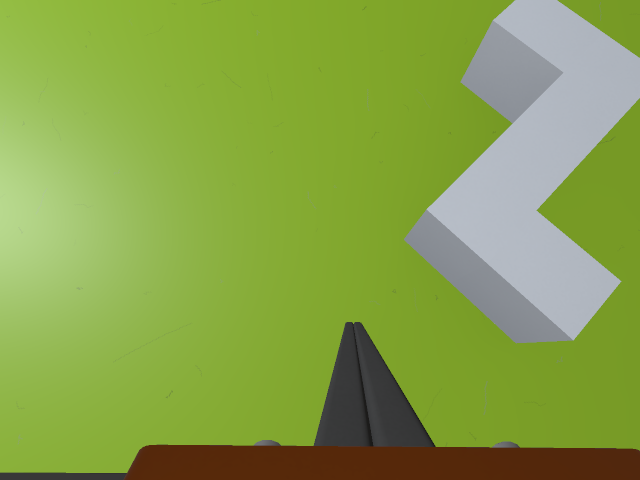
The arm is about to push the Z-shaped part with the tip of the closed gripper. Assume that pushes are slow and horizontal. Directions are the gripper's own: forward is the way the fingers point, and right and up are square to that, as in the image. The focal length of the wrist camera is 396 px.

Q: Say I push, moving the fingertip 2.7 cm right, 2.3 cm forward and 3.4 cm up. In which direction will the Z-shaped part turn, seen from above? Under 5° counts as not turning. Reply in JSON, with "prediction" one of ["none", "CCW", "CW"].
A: {"prediction": "CW"}

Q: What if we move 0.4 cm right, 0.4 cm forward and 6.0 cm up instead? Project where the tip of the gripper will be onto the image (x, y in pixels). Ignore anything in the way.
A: [374, 115]
